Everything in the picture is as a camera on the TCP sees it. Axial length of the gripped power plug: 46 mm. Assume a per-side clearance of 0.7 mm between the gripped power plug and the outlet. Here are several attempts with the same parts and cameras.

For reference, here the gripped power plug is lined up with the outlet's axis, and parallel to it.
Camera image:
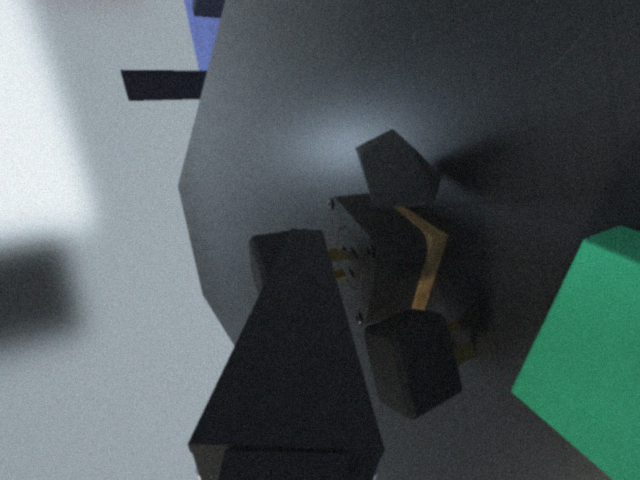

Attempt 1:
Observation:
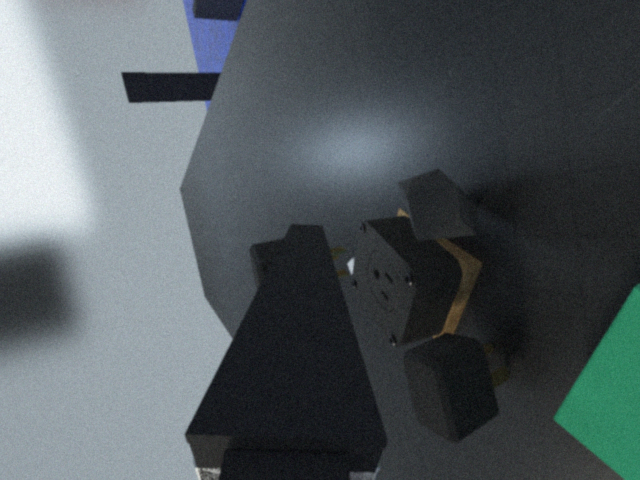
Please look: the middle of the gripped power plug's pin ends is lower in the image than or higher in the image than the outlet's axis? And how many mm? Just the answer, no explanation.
Higher, 16.1 mm

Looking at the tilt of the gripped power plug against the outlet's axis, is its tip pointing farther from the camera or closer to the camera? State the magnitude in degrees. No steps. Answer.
Closer, 3.5°

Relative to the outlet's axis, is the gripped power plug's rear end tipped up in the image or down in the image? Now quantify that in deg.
Down, 1.9°

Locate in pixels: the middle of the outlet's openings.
[381, 280]

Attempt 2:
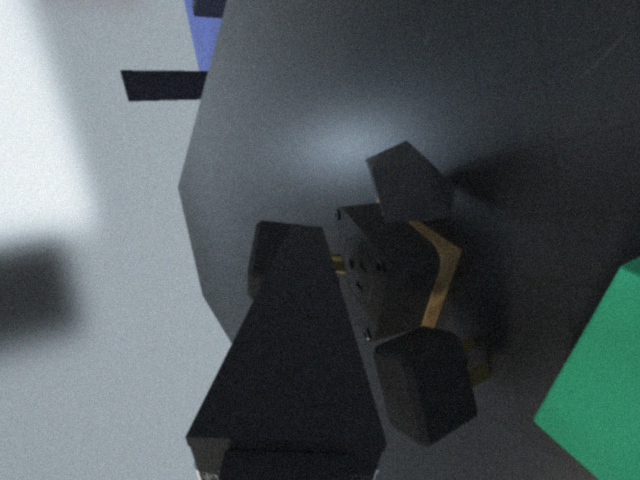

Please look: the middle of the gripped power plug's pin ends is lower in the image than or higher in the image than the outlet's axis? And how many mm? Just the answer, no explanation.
Higher, 3.0 mm

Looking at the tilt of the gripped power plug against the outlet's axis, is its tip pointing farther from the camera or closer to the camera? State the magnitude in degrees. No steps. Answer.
Closer, 9.7°

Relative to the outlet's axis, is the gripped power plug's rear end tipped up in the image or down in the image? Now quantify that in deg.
Up, 15.9°

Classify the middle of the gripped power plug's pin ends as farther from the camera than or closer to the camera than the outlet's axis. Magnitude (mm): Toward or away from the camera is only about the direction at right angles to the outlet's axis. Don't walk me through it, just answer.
Farther, 3.3 mm

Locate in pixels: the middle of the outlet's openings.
[356, 270]

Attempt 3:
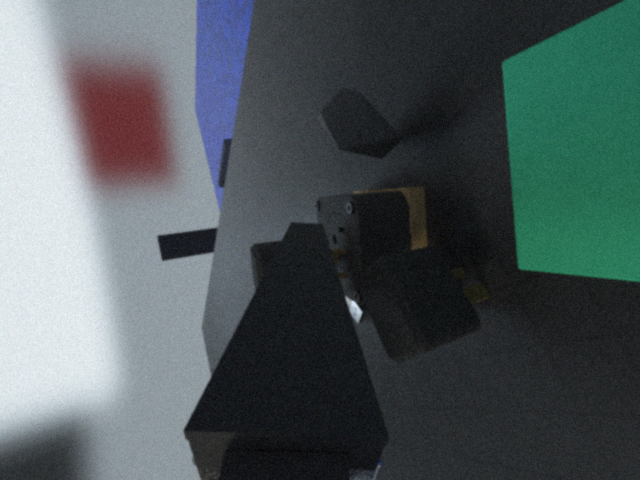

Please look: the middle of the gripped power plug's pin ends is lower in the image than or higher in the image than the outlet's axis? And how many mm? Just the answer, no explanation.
Lower, 10.8 mm

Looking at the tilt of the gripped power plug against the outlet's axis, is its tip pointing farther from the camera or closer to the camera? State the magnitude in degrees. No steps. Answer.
Closer, 2.4°

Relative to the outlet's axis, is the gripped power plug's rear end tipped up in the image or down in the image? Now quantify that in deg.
Up, 1.5°

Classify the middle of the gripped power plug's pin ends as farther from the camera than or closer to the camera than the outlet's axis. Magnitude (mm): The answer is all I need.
Closer, 1.3 mm

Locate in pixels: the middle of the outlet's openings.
[338, 240]

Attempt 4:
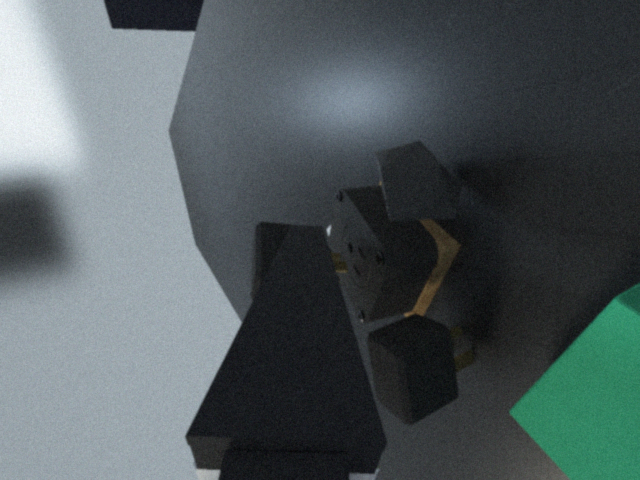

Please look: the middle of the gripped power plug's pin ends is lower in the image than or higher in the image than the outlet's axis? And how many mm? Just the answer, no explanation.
Lower, 4.6 mm

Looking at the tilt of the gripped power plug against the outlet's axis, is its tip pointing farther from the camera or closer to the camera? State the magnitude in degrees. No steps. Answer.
Closer, 1.6°

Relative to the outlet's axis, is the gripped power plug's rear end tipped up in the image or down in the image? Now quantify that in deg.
Up, 13.0°

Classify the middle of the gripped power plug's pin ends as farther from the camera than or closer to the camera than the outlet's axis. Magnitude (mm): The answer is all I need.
Farther, 5.0 mm

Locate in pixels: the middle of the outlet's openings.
[355, 255]

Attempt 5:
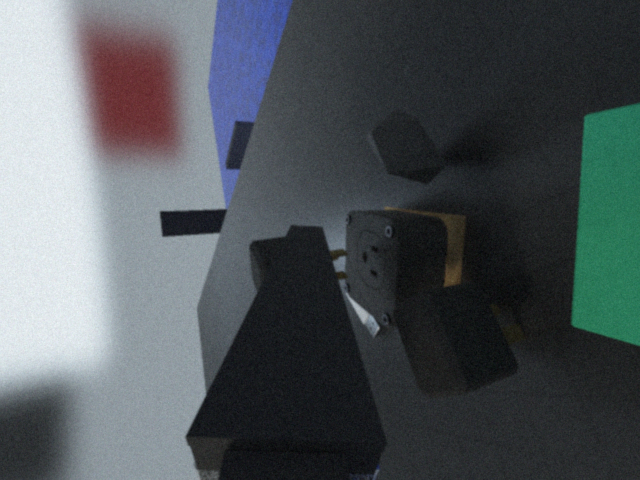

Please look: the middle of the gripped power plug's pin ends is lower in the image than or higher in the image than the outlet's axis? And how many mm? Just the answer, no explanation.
Higher, 1.0 mm

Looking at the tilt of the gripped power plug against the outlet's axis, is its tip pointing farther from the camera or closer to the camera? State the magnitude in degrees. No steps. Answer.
Farther, 0.3°

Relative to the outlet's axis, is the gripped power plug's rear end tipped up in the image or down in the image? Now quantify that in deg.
Down, 5.0°

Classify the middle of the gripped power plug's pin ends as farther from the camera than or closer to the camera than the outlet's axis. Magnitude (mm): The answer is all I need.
Farther, 5.4 mm

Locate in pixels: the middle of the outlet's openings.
[369, 259]

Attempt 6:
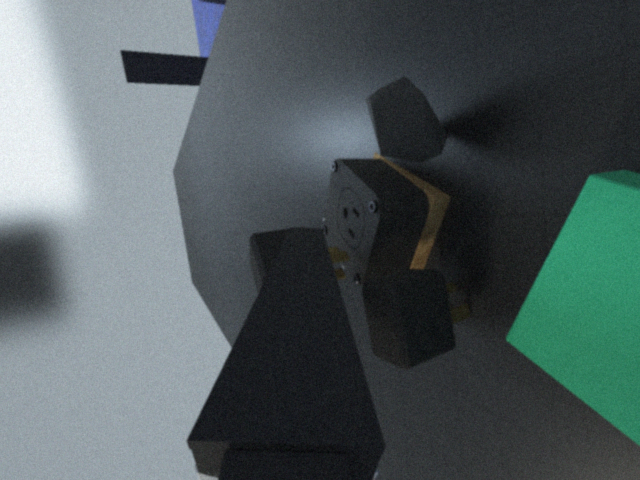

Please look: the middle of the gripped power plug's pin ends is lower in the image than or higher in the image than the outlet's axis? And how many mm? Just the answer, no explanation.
Lower, 20.6 mm

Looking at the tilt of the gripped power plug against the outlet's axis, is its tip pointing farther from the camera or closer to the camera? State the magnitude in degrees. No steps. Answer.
Closer, 1.3°

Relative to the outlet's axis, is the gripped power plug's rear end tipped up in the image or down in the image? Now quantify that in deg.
Down, 3.0°

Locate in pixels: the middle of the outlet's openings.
[349, 218]

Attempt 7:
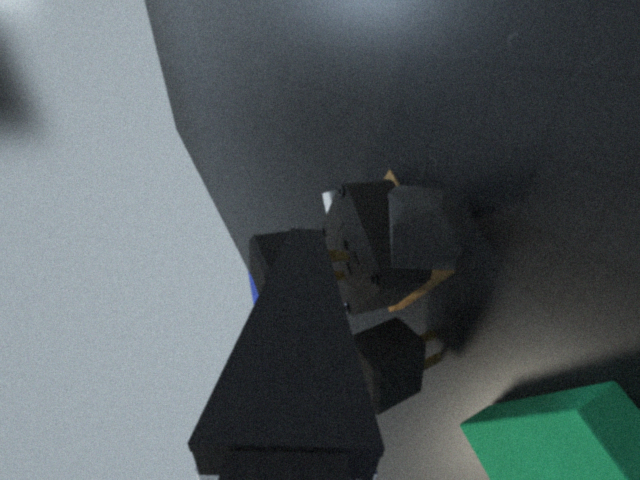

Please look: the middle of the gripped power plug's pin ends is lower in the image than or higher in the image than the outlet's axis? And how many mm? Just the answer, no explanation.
Lower, 1.6 mm

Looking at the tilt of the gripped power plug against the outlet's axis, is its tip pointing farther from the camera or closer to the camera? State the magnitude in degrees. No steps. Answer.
Farther, 3.3°

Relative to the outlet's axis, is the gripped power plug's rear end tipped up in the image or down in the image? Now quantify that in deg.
Up, 0.7°

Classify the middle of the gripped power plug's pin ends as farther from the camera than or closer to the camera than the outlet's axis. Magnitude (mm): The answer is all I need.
Farther, 6.0 mm

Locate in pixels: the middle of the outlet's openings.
[349, 254]
